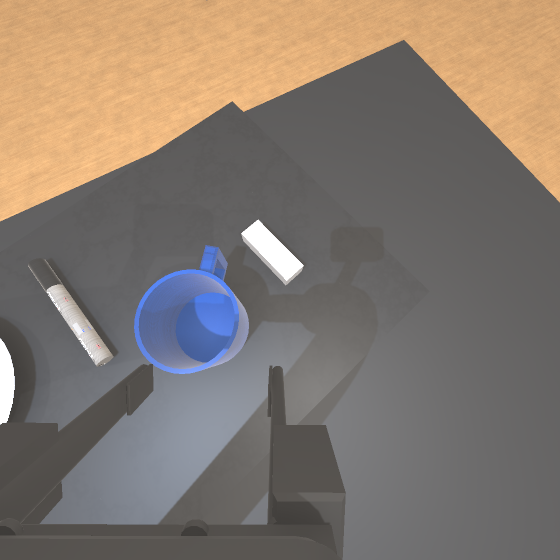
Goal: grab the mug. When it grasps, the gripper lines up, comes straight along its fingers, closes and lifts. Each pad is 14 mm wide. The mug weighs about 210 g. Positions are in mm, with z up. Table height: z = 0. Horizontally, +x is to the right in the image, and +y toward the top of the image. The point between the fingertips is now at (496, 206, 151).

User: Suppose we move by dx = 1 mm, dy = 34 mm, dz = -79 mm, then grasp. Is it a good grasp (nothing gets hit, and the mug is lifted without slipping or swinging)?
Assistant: Yes

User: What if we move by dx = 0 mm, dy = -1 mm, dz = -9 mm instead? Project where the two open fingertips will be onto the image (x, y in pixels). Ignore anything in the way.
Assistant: (160, 376) and (269, 377)

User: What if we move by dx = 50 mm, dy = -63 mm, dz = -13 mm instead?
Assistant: (254, 511) and (371, 512)

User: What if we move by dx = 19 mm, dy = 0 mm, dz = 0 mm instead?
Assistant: (192, 377) and (307, 378)

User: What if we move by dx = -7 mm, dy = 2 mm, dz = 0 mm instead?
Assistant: (140, 372) and (255, 373)
